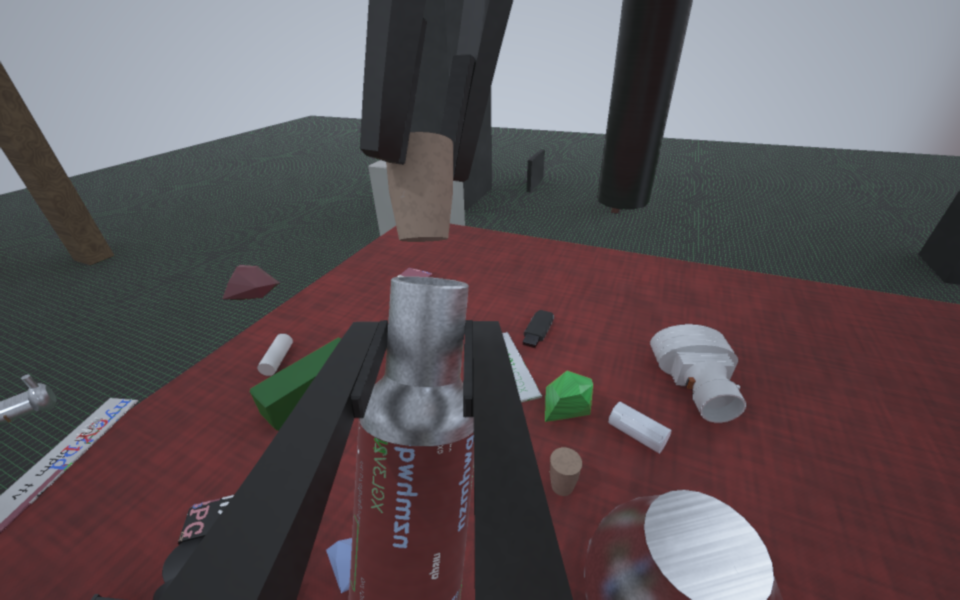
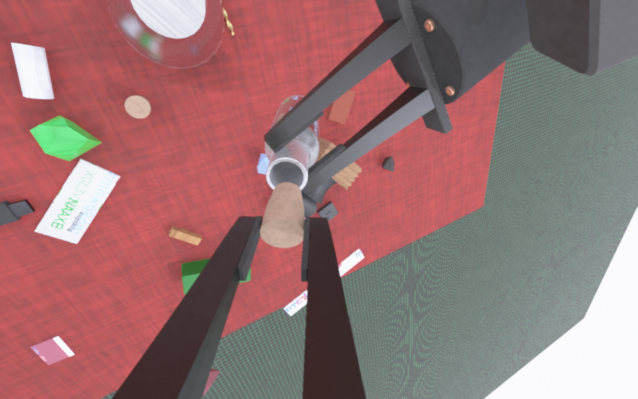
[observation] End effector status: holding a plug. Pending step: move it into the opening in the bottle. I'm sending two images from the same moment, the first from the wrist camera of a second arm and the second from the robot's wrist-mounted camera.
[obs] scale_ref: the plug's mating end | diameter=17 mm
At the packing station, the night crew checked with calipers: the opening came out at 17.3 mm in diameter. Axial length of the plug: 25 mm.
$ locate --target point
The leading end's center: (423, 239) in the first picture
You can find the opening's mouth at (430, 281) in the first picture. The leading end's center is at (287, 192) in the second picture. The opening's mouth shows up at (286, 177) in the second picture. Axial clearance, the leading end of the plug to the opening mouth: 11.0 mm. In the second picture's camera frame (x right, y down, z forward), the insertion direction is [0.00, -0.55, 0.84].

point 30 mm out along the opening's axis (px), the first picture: (439, 167)
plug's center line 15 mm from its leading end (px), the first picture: (420, 182)
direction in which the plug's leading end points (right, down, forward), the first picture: [0.05, 1.00, 0.05]
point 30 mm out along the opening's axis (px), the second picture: (279, 212)
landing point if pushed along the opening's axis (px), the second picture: (289, 181)
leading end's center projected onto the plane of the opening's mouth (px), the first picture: (420, 280)

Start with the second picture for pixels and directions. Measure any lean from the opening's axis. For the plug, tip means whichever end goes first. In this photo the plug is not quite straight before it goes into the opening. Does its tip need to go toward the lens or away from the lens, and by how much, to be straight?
Away from the lens, 10°

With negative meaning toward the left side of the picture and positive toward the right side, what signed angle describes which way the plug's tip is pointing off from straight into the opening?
-2°

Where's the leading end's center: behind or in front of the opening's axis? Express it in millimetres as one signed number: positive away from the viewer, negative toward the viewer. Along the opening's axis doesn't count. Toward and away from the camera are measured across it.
1.9

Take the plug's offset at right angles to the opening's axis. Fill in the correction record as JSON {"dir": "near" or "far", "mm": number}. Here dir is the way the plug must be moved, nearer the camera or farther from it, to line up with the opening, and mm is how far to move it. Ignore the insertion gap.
{"dir": "near", "mm": 1.9}

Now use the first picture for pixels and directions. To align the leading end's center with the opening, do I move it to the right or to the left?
right

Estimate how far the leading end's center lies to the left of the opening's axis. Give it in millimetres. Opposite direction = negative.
2.6
